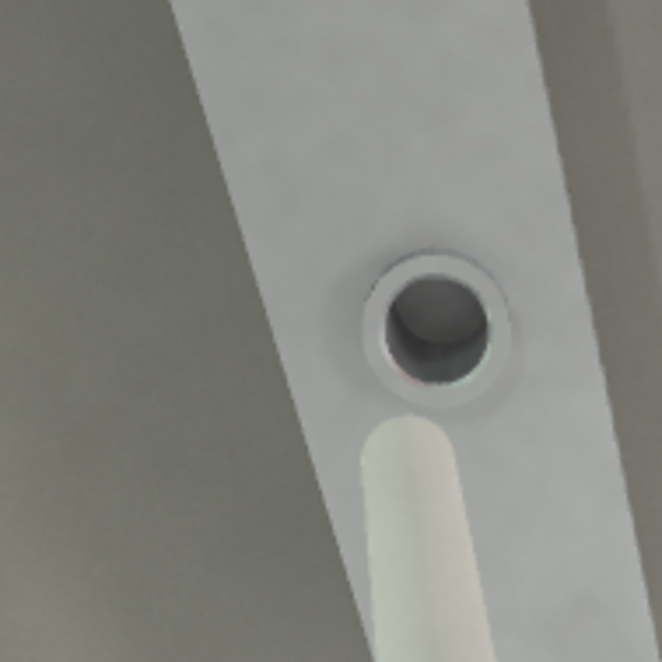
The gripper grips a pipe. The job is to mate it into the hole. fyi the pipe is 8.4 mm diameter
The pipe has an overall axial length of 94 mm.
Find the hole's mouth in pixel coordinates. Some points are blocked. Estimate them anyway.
(436, 333)
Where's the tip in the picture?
(407, 460)
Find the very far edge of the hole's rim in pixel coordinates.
(428, 385)
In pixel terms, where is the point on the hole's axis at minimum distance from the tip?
(422, 429)
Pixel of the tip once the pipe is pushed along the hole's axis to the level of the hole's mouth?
(424, 360)
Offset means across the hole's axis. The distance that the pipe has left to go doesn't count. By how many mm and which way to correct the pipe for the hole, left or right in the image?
0.8 mm right
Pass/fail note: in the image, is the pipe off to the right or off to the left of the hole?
Off to the left
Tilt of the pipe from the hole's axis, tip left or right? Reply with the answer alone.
Left
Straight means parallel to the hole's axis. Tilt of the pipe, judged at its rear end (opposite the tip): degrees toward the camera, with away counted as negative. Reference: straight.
-2°
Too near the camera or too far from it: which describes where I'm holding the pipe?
Too far from it.
